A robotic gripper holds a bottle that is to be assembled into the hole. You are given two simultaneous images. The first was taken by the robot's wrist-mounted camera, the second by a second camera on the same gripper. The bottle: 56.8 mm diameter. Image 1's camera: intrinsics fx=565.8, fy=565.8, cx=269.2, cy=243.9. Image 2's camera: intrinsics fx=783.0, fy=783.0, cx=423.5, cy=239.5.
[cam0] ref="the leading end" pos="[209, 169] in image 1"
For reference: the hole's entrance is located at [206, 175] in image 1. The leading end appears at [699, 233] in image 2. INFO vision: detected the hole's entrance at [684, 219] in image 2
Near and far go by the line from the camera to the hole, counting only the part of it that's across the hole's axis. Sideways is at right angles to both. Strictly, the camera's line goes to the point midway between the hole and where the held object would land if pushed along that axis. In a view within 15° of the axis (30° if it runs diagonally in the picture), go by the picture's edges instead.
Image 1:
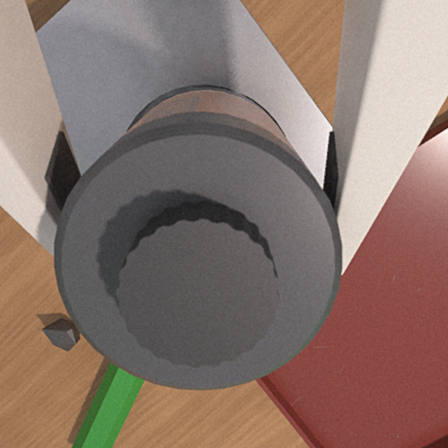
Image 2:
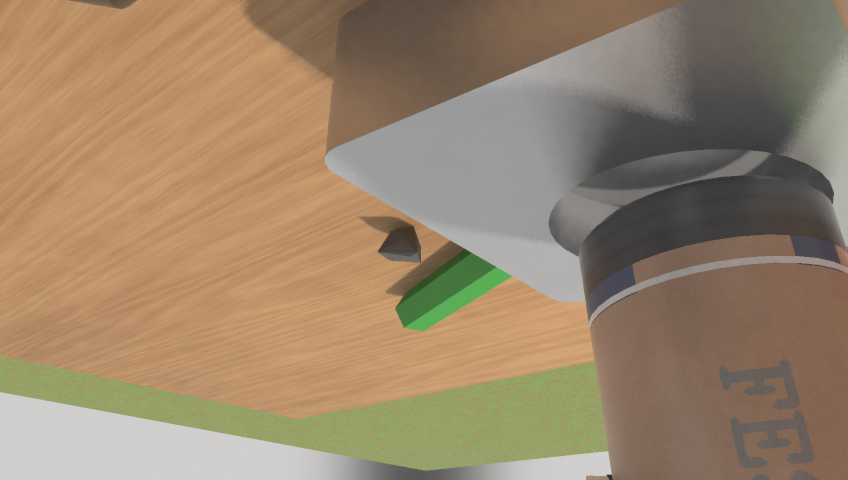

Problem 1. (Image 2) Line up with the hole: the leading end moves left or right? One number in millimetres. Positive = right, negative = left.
-3.0
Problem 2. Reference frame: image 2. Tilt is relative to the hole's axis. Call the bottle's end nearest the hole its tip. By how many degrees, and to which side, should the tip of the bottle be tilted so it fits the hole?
5° to the right
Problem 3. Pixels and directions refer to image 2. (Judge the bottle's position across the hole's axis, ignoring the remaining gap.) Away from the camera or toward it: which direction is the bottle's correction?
Away from the camera.
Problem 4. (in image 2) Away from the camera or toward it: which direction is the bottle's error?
Toward the camera.
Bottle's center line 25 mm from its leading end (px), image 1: [208, 185]
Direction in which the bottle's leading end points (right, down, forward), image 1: [-0.08, -0.33, 0.94]
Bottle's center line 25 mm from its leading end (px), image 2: [722, 334]
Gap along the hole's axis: 5.7 mm
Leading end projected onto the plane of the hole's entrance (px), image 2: [696, 212]
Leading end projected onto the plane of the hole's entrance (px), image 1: [211, 165]
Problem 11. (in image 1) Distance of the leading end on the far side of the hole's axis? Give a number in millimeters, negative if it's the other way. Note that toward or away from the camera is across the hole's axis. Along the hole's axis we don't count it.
-4.3
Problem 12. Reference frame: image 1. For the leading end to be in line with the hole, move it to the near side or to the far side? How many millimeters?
4.3 mm to the far side
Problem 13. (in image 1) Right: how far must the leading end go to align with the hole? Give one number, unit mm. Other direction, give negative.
0.0
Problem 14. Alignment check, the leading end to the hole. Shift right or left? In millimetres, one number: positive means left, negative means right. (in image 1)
0.0
